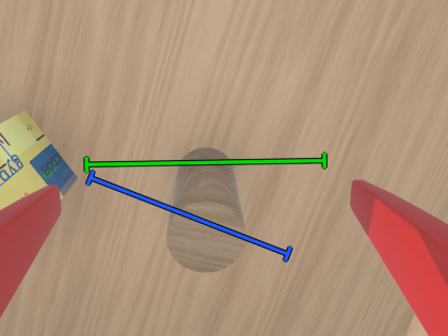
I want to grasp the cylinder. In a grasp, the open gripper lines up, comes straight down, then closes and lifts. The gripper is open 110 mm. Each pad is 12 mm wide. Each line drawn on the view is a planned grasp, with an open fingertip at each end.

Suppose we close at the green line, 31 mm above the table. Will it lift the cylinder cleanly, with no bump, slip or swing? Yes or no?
No
